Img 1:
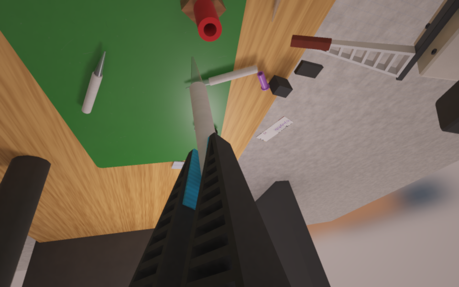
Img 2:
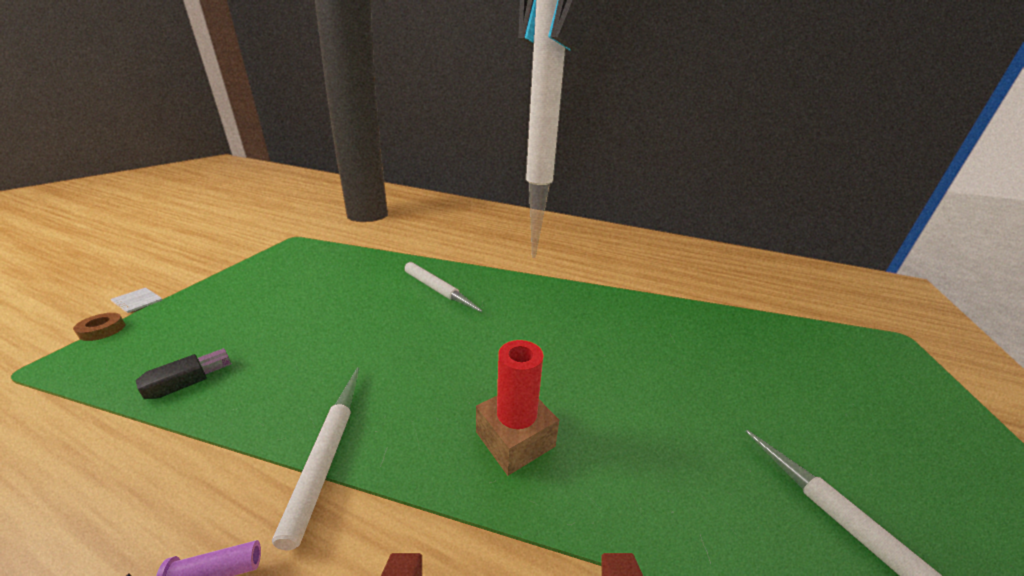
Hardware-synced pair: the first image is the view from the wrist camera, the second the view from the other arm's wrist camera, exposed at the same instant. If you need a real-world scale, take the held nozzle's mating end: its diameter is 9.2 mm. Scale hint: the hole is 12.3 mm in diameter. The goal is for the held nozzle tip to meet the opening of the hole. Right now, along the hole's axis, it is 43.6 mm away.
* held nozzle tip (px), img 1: (192, 57)
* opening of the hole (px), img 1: (210, 30)
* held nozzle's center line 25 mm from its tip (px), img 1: (195, 77)
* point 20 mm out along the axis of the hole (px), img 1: (213, 41)
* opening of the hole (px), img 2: (520, 354)
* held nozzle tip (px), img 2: (533, 257)
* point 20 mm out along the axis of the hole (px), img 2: (523, 320)
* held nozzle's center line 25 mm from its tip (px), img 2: (537, 207)
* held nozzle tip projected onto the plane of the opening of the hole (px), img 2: (528, 330)
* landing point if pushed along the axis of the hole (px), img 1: (187, 29)

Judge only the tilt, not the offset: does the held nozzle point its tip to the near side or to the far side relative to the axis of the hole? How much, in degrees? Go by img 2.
0°

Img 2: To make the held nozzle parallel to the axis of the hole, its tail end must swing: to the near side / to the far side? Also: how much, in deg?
0°

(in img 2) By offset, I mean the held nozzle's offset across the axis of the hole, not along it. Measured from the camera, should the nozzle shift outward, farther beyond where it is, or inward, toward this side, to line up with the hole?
Inward

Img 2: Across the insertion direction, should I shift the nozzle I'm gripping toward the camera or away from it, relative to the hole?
I should shift it toward the camera.

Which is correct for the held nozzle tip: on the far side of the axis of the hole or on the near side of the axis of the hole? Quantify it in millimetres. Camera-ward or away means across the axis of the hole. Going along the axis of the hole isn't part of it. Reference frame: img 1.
4.4 mm to the near side
